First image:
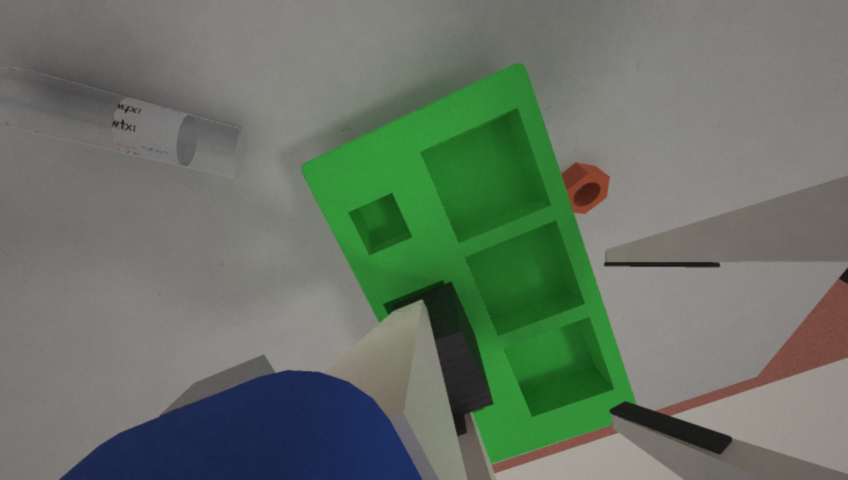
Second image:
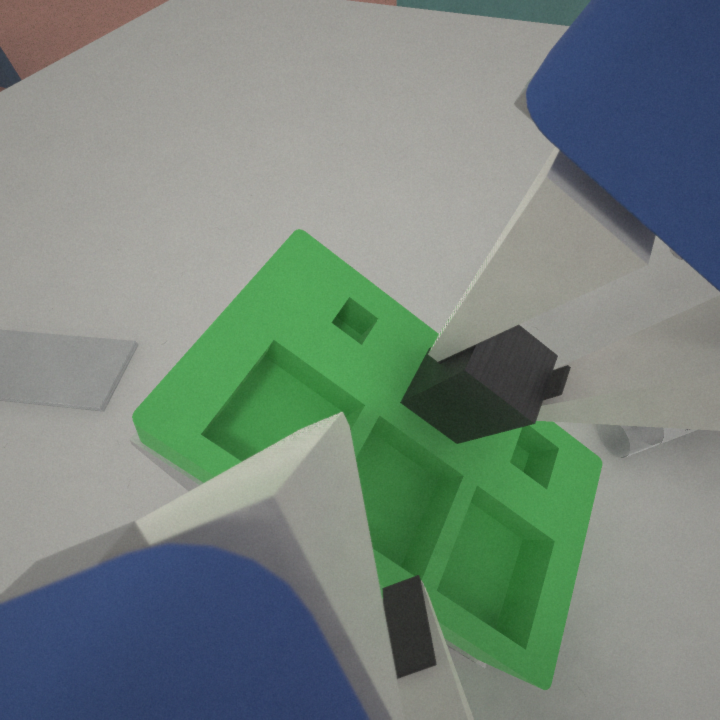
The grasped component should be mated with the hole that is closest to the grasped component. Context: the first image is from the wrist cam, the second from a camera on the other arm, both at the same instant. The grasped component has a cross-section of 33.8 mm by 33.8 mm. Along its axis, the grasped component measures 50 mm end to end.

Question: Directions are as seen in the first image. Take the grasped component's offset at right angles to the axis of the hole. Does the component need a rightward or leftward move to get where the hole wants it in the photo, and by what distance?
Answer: Leftward, 4.8 mm
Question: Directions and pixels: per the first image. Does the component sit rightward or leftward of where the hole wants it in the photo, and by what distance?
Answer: Rightward, 4.8 mm
